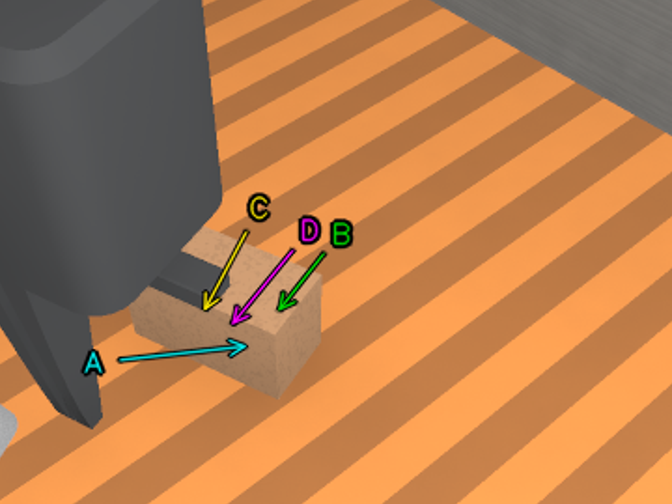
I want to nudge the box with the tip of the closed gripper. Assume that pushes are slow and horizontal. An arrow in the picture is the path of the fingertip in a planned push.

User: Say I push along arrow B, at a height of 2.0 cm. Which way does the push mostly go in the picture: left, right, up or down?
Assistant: down

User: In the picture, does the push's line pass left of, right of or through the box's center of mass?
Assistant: Right of it

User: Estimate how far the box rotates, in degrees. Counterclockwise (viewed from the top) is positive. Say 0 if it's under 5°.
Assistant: -18
